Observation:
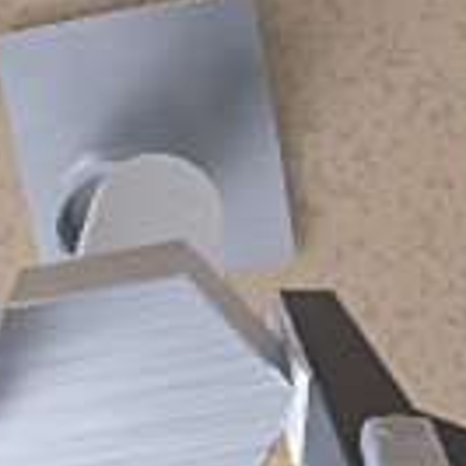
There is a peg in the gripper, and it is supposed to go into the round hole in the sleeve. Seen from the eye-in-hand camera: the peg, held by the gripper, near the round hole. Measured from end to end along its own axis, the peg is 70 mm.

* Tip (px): (156, 216)
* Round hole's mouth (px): (112, 228)
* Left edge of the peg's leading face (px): (92, 214)
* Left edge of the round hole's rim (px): (60, 228)
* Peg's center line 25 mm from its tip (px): (149, 270)
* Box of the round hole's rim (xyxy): [60, 177, 164, 278]
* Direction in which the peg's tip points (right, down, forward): [0.07, -0.45, 0.89]
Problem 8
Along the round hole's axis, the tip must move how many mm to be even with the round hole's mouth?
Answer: Can't tell exactly from nearly end-on: roughly 35 to 60 mm. A side view would help.
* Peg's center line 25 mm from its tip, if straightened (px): (152, 252)
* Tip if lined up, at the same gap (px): (94, 289)
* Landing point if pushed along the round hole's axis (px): (162, 169)
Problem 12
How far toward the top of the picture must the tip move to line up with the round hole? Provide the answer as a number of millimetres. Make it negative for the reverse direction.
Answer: -14
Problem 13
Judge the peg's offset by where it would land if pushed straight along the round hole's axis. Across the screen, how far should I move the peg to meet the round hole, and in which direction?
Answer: 11 mm to the left
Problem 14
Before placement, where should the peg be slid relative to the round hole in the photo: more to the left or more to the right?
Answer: It should be slid more to the left.
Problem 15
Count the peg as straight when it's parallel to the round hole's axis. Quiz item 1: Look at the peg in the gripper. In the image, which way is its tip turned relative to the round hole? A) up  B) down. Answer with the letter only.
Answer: A
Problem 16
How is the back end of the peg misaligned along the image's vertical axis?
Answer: Tilted down
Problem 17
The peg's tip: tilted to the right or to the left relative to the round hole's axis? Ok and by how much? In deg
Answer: 1 degree right
